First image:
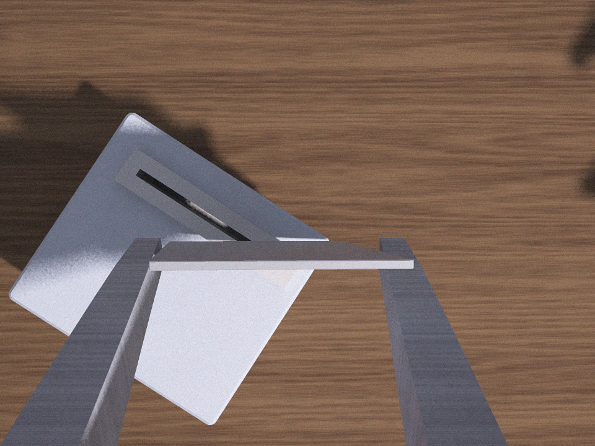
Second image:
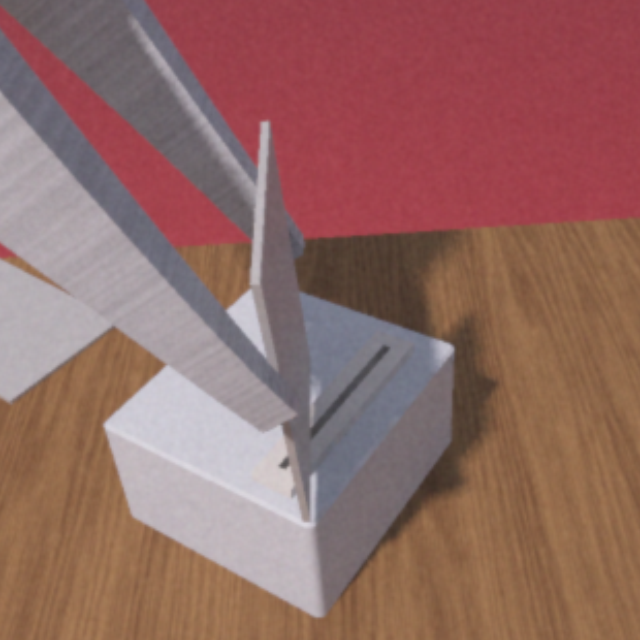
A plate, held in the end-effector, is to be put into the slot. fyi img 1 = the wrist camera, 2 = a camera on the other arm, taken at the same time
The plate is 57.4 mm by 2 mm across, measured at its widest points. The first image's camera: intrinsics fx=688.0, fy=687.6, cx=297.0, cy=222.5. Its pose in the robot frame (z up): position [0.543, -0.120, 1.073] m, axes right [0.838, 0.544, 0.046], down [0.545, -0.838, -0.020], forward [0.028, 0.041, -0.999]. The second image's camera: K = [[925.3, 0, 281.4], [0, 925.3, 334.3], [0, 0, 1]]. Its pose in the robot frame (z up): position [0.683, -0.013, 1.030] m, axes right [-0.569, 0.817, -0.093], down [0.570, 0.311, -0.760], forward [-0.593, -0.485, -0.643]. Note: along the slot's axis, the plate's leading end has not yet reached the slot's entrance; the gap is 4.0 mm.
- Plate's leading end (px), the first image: (256, 244)
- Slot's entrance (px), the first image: (209, 218)
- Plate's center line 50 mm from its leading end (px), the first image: (270, 254)
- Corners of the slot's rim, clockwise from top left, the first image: (140, 168), (283, 261), (279, 268), (135, 175)
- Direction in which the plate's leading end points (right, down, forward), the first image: [-0.13, -0.02, 0.99]
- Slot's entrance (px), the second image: (337, 403)
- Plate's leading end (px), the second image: (307, 434)
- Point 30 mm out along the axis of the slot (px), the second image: (331, 325)
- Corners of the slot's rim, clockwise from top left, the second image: (383, 344), (391, 347), (285, 470), (277, 466)
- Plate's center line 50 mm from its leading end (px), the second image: (282, 305)
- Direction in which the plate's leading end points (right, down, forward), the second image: [0.14, 0.70, 0.70]
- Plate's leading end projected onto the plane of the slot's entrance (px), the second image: (308, 444)
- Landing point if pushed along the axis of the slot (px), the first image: (256, 243)

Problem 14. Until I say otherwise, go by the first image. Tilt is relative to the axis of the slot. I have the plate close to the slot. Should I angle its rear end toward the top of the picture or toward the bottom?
Top

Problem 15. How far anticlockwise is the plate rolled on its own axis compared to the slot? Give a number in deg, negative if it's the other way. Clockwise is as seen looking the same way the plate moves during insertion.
33

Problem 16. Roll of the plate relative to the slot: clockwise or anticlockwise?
Anticlockwise

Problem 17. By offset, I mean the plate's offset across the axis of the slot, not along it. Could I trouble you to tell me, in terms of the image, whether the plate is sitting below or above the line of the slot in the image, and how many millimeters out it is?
Below, 8.6 mm

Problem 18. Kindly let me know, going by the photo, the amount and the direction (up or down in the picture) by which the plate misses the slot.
Down, 8.6 mm

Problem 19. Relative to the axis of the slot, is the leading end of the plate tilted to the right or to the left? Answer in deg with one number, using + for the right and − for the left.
-5

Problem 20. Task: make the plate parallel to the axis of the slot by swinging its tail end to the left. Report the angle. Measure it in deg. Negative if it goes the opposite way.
5
